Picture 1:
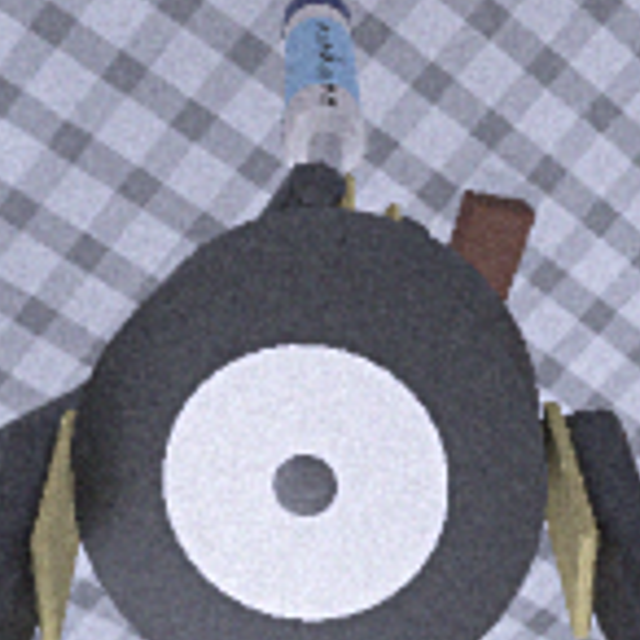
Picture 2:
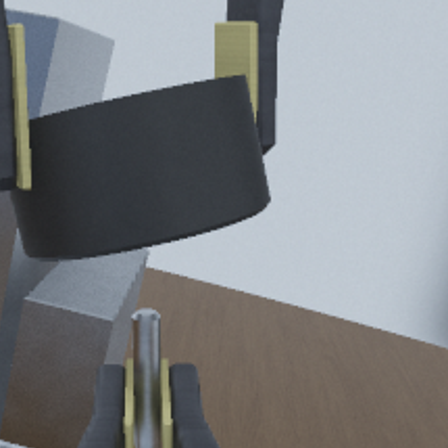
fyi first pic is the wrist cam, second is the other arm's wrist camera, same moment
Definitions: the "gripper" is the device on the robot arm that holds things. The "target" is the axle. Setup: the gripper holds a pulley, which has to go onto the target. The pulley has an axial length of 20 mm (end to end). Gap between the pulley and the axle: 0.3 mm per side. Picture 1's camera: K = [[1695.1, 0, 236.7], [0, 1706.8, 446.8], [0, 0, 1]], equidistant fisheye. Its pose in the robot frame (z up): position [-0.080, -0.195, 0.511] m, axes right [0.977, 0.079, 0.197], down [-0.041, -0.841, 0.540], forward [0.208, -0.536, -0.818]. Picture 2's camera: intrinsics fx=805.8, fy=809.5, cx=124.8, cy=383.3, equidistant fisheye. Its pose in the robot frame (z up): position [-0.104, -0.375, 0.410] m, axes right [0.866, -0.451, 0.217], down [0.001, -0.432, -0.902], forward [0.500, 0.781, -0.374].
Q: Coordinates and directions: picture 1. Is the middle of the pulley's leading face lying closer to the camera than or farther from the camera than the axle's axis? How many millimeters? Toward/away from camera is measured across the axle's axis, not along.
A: farther, 2.3 mm
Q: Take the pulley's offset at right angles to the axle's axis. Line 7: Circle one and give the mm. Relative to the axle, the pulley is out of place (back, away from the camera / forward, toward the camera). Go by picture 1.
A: Back, away from the camera, 2.3 mm
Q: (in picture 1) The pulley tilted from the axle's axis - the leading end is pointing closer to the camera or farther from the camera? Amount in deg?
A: farther, 12°
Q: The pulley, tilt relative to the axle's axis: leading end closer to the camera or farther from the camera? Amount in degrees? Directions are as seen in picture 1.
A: farther, 12°
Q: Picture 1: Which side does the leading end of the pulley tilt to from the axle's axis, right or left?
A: right
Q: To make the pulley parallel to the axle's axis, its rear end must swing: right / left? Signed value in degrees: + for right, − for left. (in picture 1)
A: 6
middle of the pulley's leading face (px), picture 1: [327, 417]
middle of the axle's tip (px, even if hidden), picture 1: [335, 326]
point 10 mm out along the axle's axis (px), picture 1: [337, 372]
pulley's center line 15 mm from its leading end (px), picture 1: [310, 468]
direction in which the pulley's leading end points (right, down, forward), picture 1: [0.14, -0.29, 0.95]
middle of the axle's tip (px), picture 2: [146, 311]
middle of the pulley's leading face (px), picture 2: [148, 227]
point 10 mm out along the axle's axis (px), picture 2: [145, 251]
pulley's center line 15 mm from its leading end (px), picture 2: [126, 131]
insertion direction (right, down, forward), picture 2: [0.02, 0.91, 0.42]
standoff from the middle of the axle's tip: 14.4 mm
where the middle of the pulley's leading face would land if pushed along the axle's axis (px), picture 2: [149, 317]
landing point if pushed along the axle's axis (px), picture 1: [324, 349]
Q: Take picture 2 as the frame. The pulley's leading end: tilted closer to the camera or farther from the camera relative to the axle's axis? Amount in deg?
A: closer, 6°
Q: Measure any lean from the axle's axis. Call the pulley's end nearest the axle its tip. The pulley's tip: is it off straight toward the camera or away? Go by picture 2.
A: Toward, by 6°.
